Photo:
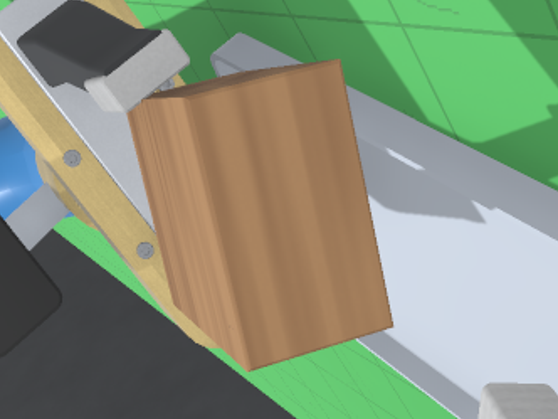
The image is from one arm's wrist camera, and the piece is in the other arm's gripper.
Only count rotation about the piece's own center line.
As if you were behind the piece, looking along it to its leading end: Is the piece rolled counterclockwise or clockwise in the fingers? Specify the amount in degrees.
24° counterclockwise
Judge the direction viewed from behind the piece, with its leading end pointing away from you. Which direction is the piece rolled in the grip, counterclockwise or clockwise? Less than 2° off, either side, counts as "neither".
counterclockwise
